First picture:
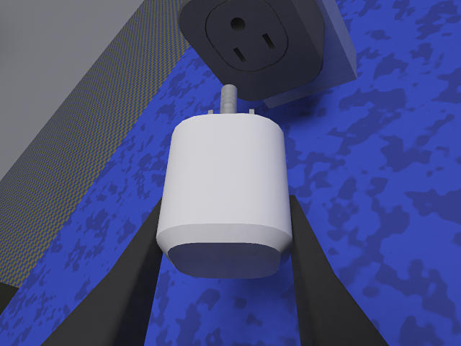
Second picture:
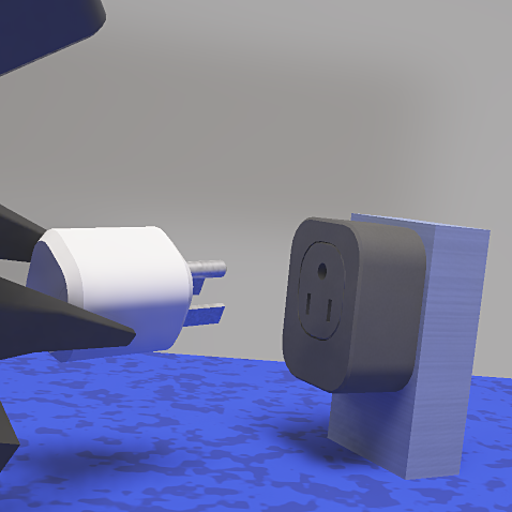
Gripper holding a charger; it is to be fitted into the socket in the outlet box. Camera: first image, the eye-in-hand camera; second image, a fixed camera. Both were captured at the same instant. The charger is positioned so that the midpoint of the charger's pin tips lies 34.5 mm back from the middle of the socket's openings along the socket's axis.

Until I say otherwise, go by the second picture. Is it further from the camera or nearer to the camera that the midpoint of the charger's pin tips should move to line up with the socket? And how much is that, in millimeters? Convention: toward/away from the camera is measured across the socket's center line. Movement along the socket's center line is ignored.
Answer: 0.8 mm further
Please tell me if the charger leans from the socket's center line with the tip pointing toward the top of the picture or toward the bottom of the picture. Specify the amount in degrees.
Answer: 6 degrees up
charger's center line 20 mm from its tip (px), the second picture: (152, 289)
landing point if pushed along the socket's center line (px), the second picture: (321, 289)
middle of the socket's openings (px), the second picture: (320, 290)
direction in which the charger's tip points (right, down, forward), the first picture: [0.02, -0.84, 0.55]
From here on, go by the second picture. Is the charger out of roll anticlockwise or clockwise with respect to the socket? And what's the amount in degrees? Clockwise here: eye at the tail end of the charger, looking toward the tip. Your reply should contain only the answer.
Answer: 31 degrees clockwise
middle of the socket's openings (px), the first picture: (246, 37)
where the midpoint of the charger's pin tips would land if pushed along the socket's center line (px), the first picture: (247, 35)
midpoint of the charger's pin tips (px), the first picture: (230, 104)
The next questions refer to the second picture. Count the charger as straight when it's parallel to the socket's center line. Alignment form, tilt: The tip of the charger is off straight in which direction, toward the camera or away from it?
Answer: The tip is off straight by 7° away from the camera.
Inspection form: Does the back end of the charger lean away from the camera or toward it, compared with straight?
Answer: The back end leans 7° toward the camera.
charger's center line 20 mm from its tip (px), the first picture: (228, 157)
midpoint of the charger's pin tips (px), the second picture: (216, 284)
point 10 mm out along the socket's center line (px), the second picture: (291, 289)
